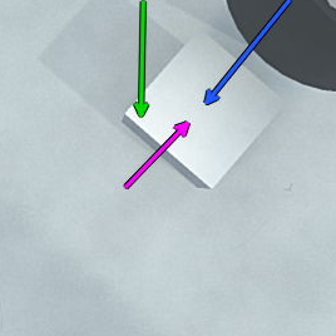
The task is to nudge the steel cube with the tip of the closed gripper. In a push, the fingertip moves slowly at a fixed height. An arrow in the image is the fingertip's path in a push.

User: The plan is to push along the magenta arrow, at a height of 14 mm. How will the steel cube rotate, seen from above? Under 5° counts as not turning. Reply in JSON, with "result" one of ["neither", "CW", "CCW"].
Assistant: {"result": "neither"}
